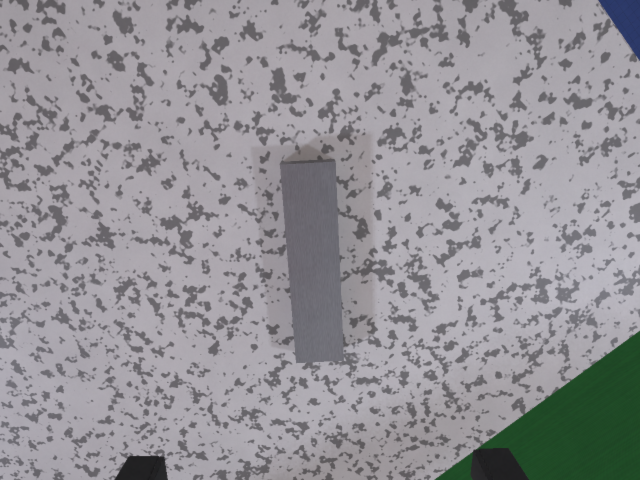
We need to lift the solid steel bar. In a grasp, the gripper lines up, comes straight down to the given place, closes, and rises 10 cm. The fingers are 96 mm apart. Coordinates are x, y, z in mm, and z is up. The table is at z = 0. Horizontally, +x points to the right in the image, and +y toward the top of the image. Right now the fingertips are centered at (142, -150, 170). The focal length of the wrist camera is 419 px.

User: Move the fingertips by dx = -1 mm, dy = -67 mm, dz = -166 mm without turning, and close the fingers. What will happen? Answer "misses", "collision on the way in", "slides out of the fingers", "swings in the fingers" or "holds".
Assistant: swings in the fingers
